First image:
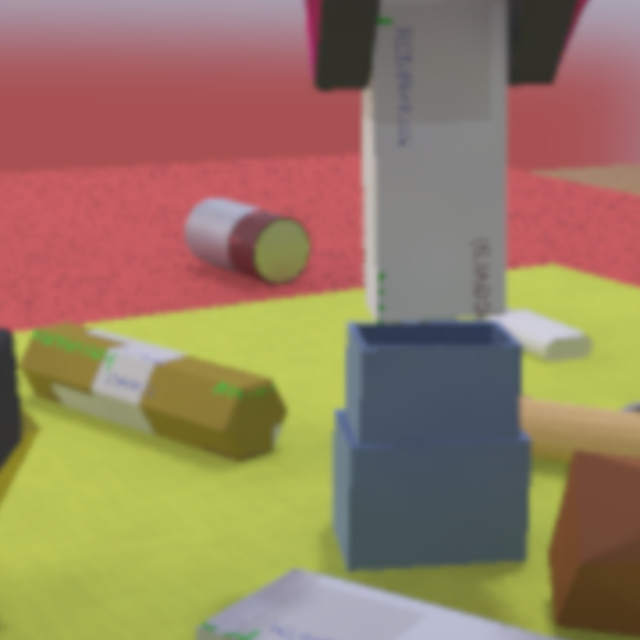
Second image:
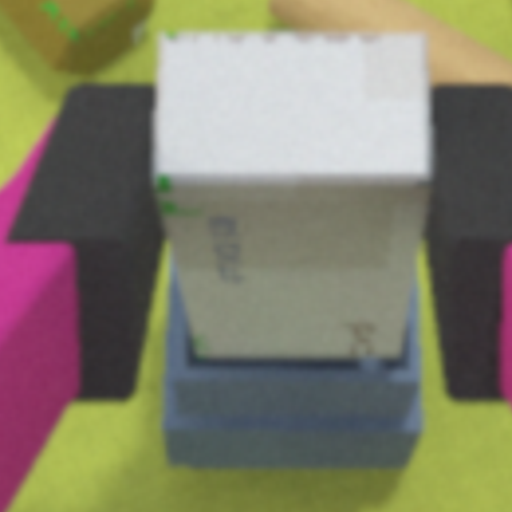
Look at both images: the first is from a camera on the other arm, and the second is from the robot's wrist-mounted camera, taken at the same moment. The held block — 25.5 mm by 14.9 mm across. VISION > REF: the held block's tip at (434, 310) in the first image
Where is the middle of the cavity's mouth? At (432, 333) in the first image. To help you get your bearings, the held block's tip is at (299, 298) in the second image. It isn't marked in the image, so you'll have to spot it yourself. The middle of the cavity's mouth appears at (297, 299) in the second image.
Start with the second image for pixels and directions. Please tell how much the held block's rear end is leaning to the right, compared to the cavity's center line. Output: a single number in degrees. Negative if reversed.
-2
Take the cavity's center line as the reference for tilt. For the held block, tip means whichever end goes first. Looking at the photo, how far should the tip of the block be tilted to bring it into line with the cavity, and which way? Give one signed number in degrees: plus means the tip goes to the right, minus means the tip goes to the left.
-2°
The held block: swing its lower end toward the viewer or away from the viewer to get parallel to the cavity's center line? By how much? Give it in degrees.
2° toward
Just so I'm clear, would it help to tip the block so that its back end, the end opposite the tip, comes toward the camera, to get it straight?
No
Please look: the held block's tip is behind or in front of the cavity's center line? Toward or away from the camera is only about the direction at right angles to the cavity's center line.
In front
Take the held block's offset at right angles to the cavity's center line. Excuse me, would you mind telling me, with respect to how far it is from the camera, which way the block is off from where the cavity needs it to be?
Too near the camera
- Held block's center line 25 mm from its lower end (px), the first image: (433, 187)
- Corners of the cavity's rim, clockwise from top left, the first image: (354, 324), (492, 321), (514, 343), (367, 347)
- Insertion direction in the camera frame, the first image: [-0.03, 0.99, 0.15]
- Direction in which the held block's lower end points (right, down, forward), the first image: [0.00, 0.98, 0.19]
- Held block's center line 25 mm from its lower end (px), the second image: (297, 240)
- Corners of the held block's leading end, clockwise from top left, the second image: (206, 246), (392, 246), (394, 351), (203, 351)
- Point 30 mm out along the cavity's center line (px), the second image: (306, 221)
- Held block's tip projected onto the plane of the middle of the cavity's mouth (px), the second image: (297, 310)
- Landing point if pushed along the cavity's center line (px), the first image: (434, 335)
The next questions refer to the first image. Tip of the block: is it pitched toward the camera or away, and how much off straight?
Away, 2°
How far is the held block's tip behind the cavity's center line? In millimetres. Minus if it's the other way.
-1.4
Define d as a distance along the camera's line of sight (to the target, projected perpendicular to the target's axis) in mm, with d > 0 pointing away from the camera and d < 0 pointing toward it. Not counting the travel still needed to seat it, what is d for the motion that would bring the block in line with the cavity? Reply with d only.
1.4
